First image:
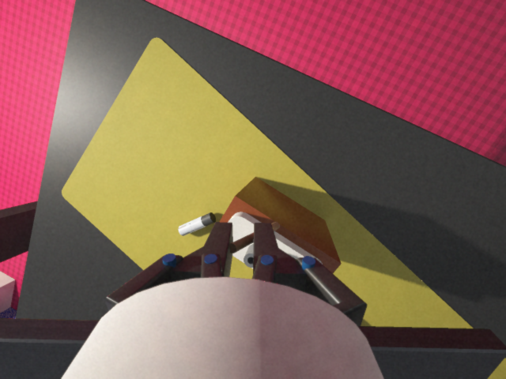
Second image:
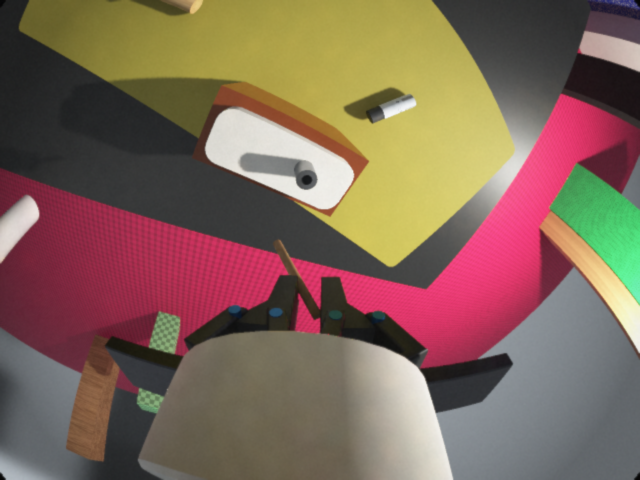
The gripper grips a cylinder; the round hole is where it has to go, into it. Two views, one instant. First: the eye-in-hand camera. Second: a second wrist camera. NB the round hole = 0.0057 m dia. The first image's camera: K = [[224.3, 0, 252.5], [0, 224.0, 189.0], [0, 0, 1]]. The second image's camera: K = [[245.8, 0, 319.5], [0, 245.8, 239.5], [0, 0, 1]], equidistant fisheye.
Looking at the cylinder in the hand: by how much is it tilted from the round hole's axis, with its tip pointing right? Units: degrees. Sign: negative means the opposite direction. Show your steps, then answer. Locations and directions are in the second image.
Tip at (276, 242)
30 mm back along its center line: (299, 284)
If it were straight, that would be at (278, 284)
The difference has a component of 21.1 px right
At about 2.18 px/mm, that's 21.1 / 2.18 = 9.7 mm
Its tail end leans asin(9.7 / 30) = 19° that way, so its tip points left
So: -19
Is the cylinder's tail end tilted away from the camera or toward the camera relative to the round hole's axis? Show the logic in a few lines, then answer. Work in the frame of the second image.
If it were straight, the cylinder would be seen about 38° from end-on
It's seen about 47° from end-on
Its tail end leans 47 - 38 = 9° away from the camera, so its tip points toward the camera
So: Away
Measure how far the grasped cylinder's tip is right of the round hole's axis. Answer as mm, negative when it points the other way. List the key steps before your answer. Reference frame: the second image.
Tip at (276, 242), round hole at (306, 180)
Gap along the axis ≈ 9.2 mm
Pushed straight in, it lands at (276, 233)
Its miss has a component of 34.9 px left
Scale that way ≈ 1.87 px/mm
Offset = 34.9 / 1.87 = 18.7 mm
So: -18.7
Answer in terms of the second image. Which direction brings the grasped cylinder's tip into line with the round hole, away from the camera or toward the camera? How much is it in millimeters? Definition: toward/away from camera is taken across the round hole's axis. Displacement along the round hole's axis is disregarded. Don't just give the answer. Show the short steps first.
The second image: tip at (276, 242), round hole at (306, 180)
The first image: tip at (276, 225), round hole at (251, 260)
Let g be the gap along the axis, d the offset away from the second image's camera, and s the offset to the right in the second image
s ≈ -18.7 mm
In the second image it looks 28.4 mm out along the axis: 0.41 g + 0.9 d + 0.16 s = 28.4
In the first image it looks -25.2 mm out along the axis: 0.53 g - 0.8 d + 0.28 s = -25.2
Solving: g = 8.9 mm, d = 30.8 mm
So: 30.8 mm toward
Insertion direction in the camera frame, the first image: [0.18, -0.21, 0.96]
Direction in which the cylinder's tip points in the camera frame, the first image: [0.49, -0.07, 0.87]
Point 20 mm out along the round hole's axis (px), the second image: (311, 198)
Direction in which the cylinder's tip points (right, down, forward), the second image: [-0.46, -0.64, 0.62]
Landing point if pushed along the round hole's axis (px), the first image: (277, 220)
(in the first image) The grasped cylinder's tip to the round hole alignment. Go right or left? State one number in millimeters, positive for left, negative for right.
9.2
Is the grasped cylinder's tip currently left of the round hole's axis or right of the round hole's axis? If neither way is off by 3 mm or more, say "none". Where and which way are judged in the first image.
Right
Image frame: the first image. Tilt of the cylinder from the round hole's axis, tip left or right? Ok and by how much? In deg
20 degrees right
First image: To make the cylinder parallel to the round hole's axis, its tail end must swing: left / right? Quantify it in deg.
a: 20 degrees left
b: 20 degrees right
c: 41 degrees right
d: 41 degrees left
b
